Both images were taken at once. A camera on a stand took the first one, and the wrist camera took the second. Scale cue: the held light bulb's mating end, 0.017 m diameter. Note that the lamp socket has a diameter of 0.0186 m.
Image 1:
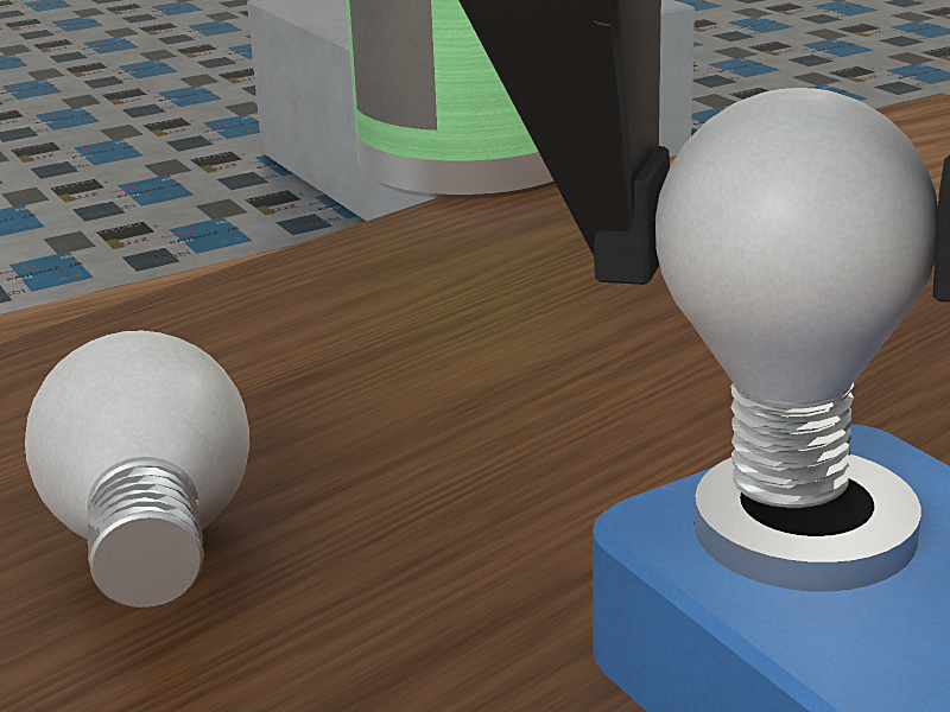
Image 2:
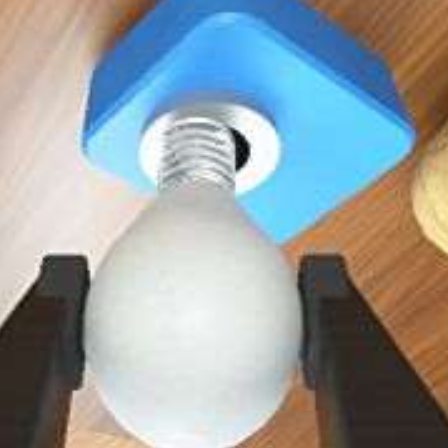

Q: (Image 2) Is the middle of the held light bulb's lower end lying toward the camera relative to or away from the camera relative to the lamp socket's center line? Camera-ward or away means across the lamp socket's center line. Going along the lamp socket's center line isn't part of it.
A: Toward
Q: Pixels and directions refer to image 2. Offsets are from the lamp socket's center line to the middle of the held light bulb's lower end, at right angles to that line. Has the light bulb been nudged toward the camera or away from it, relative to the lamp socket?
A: Toward it
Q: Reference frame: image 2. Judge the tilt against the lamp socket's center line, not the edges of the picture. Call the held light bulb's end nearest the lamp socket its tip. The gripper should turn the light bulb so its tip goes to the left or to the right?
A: So the tip goes to the left.
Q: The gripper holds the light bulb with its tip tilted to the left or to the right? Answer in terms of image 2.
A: The tip is tilted to the right.
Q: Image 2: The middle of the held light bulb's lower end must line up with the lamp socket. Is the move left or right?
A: Right
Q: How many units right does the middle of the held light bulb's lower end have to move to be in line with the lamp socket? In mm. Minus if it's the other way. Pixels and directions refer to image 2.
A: 2.8
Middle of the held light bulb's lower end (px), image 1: (790, 480)
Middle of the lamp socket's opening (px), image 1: (806, 500)
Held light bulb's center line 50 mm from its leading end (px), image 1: (796, 147)
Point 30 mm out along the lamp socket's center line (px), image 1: (820, 306)
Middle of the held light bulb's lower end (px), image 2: (196, 142)
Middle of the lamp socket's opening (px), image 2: (210, 153)
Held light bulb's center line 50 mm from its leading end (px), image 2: (192, 391)
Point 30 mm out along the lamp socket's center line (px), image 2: (216, 281)
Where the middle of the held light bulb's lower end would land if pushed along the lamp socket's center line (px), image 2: (196, 140)
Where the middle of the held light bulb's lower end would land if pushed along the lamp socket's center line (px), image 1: (790, 483)
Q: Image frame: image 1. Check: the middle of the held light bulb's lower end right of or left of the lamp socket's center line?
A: Left
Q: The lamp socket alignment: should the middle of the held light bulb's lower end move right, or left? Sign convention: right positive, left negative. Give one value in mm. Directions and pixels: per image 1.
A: 2.5
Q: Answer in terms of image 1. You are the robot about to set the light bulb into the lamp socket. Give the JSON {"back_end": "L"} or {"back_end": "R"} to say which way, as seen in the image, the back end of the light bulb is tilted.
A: {"back_end": "L"}
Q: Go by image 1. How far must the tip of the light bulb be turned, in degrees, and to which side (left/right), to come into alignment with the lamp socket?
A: 2.2 degrees, left
